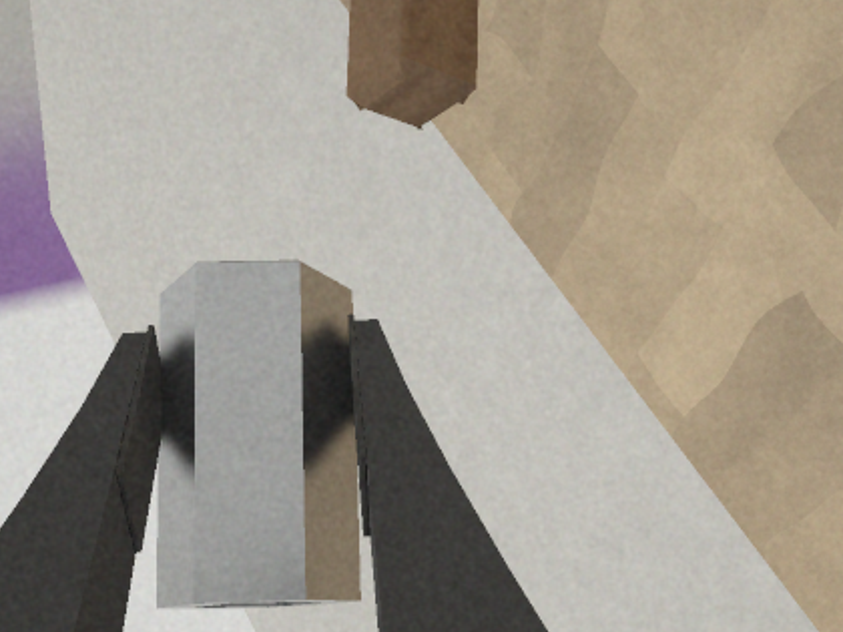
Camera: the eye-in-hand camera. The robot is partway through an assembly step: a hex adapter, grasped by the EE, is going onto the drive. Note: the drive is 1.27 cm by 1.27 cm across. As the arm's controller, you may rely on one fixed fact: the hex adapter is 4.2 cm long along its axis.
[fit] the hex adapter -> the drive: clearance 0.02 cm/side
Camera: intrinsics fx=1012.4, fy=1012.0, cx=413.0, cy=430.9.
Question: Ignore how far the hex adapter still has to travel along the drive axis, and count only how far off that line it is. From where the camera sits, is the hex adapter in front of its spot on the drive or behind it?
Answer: behind

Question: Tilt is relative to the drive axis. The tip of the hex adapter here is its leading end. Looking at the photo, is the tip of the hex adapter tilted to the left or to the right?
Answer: To the left.

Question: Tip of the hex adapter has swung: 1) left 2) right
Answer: 1

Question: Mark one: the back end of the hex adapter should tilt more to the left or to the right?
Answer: left

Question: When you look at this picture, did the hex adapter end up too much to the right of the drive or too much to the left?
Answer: left

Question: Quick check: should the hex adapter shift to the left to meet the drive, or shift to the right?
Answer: It should shift to the right.

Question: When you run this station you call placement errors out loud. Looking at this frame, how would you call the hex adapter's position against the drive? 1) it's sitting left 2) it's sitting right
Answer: 1

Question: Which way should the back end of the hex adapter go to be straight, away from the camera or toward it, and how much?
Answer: Away from the camera, 2 degrees.

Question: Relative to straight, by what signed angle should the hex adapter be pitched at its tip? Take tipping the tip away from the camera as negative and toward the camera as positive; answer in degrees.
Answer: +2°
